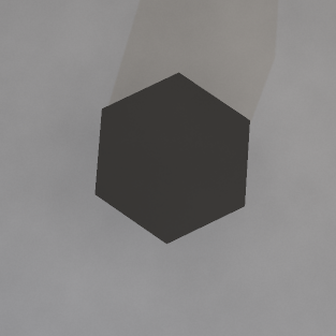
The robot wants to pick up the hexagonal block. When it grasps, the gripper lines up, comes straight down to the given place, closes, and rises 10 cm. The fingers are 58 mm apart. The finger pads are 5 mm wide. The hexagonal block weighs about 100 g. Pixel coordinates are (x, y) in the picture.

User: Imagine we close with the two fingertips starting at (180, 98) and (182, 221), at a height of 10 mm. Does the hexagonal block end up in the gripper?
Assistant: No.
